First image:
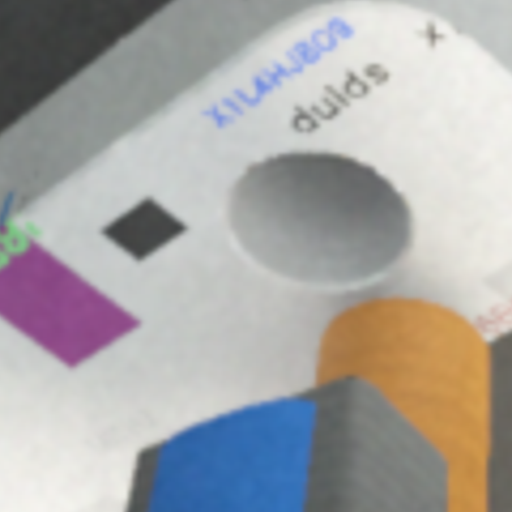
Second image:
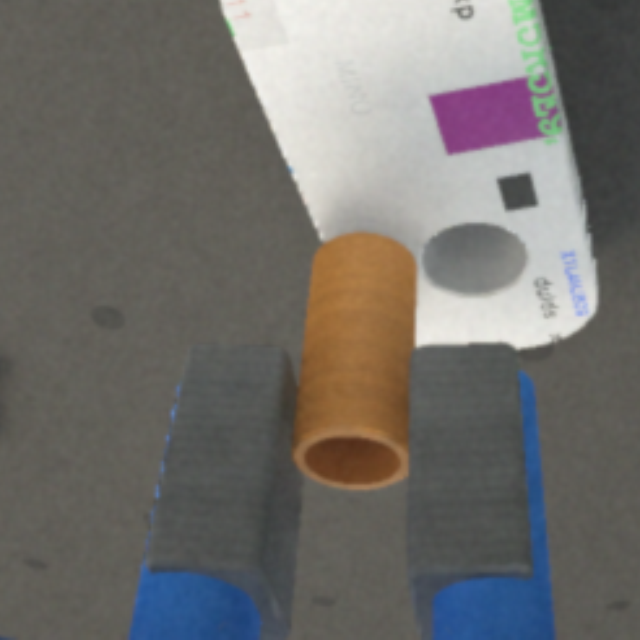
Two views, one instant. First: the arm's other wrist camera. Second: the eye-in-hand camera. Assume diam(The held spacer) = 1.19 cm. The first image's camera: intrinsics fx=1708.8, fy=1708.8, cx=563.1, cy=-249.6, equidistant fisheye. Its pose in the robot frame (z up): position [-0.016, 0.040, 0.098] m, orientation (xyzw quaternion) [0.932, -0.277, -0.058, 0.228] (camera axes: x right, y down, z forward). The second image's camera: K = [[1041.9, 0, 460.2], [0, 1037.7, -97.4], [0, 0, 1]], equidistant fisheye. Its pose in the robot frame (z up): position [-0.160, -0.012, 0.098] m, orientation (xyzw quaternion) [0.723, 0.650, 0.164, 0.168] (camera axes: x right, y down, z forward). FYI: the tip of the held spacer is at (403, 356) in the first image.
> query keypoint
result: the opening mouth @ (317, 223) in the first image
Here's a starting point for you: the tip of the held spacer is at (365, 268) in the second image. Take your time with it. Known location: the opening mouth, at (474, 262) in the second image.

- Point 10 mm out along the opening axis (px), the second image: (477, 327)
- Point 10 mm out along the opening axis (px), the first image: (302, 332)
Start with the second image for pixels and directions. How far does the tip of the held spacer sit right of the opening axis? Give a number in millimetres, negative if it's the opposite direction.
-12.5
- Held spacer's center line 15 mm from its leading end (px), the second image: (358, 370)
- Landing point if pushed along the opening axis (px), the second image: (365, 258)
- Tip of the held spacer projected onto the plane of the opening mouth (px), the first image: (405, 341)
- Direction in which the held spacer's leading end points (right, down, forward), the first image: [-0.02, -0.46, 0.89]
